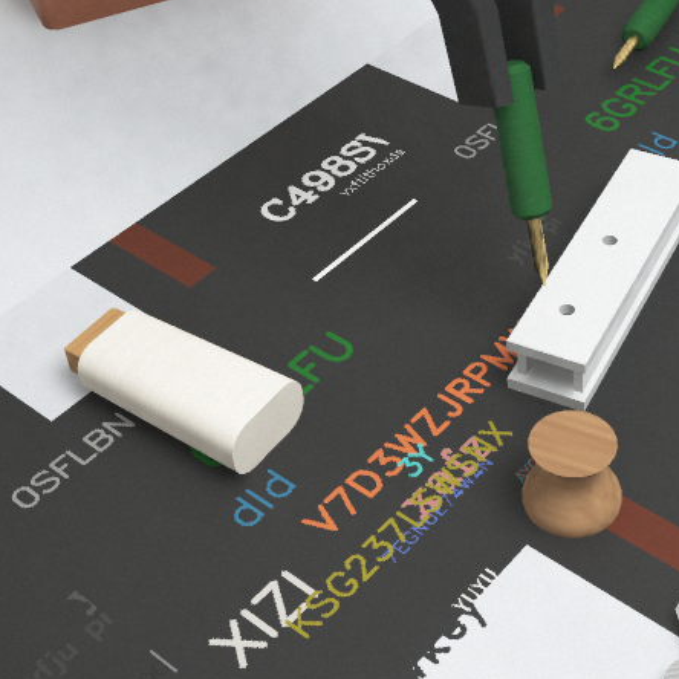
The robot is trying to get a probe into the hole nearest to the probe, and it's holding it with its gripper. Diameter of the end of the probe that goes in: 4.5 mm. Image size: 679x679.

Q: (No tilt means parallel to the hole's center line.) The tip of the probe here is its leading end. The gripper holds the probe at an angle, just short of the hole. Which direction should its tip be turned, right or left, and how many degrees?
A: Left, 9 degrees
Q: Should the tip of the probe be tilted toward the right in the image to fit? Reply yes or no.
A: no
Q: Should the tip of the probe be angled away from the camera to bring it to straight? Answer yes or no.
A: yes
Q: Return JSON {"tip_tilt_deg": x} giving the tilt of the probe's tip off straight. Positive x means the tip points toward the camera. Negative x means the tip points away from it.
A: {"tip_tilt_deg": 22}
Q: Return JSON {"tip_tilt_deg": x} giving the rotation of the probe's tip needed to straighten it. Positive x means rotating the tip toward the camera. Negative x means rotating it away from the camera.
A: {"tip_tilt_deg": -22}
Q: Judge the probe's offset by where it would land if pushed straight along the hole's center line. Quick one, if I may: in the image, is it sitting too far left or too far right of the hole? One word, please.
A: left
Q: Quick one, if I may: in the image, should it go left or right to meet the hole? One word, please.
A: right
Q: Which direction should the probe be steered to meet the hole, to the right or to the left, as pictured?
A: It should be steered to the right.
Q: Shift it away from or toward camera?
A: Toward
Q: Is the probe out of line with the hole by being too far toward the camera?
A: No
